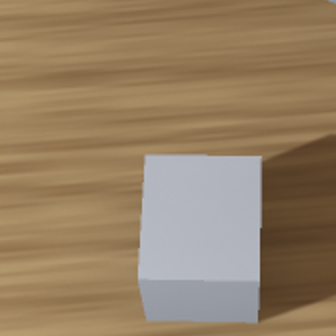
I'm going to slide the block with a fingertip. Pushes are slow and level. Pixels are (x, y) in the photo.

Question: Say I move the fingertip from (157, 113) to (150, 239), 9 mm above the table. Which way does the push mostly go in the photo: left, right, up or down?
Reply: down

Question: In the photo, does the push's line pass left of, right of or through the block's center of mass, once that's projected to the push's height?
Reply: Left of it

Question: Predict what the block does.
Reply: It slides, and turns counterclockwise by about 30° (seen from above).
